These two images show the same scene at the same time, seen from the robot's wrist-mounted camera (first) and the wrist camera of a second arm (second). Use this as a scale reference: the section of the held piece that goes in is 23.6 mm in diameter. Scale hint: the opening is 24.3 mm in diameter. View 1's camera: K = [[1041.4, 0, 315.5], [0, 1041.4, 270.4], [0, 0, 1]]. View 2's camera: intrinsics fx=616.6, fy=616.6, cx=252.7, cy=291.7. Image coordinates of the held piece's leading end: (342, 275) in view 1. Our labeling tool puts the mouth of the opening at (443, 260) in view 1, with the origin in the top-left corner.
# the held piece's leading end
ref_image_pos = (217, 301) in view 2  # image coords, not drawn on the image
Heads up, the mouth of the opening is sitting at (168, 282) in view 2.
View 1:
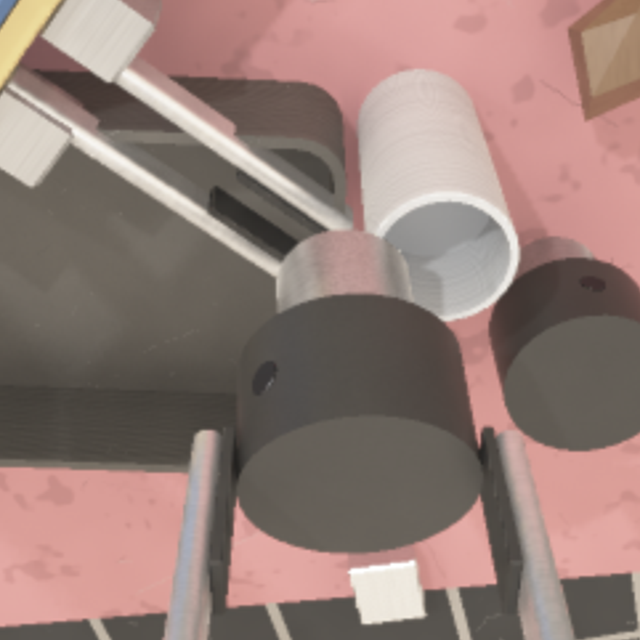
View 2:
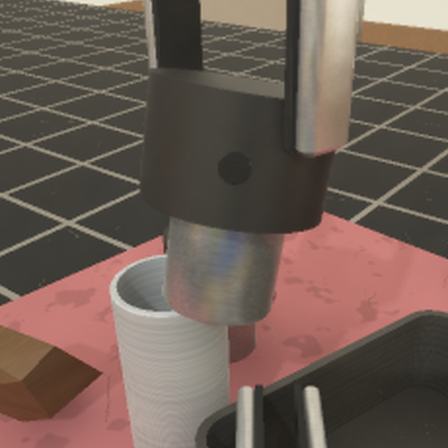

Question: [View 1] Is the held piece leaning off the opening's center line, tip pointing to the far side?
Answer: no
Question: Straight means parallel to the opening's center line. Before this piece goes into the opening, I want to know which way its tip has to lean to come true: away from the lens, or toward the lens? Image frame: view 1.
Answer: Away from the lens
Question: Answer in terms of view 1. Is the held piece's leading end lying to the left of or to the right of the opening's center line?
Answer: left
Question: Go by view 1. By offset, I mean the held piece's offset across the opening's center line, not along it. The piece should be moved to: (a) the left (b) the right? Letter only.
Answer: b
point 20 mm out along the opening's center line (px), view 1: (456, 323)
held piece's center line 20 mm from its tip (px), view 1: (349, 361)
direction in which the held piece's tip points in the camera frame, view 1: [-0.04, -0.71, 0.70]
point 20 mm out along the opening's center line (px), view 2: (161, 204)
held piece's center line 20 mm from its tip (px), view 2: (230, 212)
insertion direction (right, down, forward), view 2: [0.00, 0.84, 0.55]
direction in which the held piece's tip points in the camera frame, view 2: [-0.15, 0.91, 0.38]
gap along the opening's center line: 0.36 cm
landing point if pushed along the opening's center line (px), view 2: (217, 315)
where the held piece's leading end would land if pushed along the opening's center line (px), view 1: (342, 265)
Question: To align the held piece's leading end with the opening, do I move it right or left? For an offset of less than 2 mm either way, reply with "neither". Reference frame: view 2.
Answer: left
